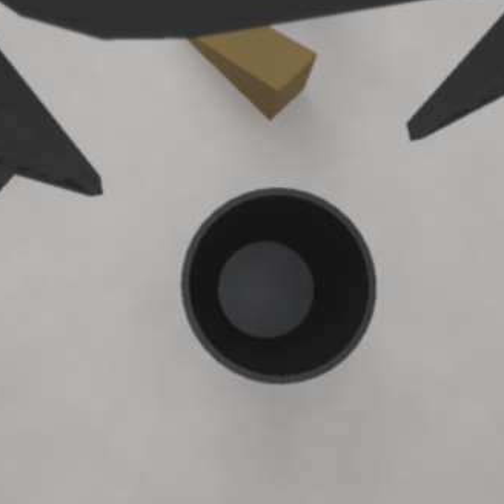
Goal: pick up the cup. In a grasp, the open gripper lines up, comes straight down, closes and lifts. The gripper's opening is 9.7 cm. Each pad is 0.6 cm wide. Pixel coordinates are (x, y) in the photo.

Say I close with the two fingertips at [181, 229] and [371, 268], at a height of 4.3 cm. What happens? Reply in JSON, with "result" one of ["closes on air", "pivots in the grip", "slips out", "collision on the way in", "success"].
{"result": "success"}
